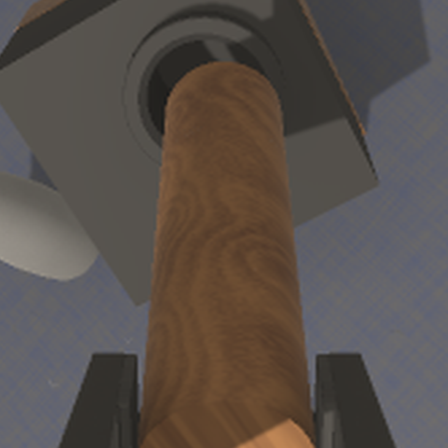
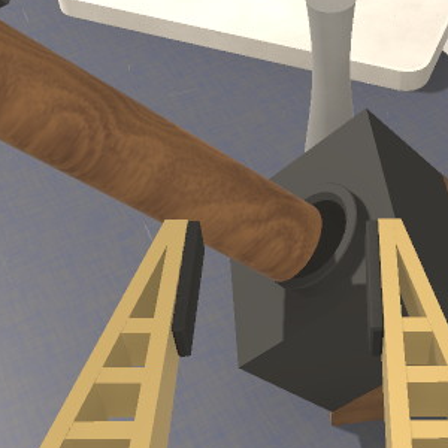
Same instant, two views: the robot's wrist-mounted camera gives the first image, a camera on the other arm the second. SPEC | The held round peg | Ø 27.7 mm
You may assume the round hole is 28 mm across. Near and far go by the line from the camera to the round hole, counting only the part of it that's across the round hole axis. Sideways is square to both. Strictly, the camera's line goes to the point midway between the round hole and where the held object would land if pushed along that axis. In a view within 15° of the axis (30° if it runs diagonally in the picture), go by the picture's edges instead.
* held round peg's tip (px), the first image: (223, 117)
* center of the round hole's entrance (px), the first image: (204, 101)
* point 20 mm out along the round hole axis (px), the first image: (203, 128)
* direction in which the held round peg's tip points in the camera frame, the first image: [0.00, -0.65, 0.76]
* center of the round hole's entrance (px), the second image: (309, 234)
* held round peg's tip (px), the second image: (293, 242)
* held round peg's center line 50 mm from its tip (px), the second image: (166, 173)
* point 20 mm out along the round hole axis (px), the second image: (268, 206)
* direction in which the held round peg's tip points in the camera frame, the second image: [0.73, 0.43, 0.54]
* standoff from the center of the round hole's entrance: 0.0034 m
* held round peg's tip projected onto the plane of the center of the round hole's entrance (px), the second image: (299, 247)
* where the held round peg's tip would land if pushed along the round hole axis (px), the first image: (223, 113)

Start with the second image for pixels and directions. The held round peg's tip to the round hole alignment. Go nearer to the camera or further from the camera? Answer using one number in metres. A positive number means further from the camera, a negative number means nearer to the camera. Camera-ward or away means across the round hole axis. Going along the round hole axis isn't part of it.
-0.0005

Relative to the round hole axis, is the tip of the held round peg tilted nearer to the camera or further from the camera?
nearer

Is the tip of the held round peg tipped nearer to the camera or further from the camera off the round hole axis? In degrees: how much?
nearer, 6 degrees
